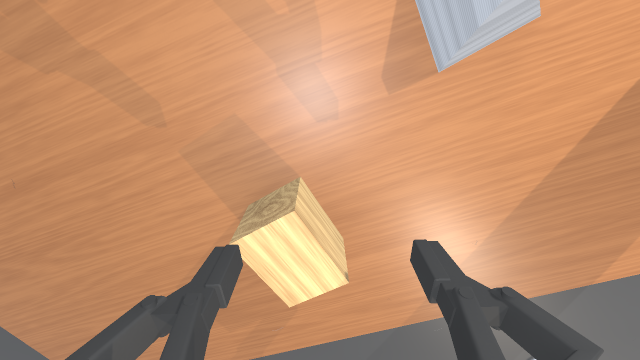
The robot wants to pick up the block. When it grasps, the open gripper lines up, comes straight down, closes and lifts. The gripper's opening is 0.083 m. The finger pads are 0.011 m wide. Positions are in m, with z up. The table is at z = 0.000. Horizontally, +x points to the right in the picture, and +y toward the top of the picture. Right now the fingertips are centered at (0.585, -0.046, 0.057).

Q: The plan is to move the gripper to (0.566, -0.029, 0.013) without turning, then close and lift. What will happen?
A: It slips out as the fingers close.

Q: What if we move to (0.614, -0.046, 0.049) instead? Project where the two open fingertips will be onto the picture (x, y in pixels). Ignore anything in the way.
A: (301, 244) and (461, 239)

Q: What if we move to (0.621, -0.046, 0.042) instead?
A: (314, 235) and (467, 231)

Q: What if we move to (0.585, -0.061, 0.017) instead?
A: (262, 229) and (386, 225)

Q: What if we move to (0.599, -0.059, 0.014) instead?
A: (284, 224) and (407, 220)

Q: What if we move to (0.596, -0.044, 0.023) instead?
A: (275, 212) and (411, 208)

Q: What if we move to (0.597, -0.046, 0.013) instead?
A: (279, 207) and (407, 203)
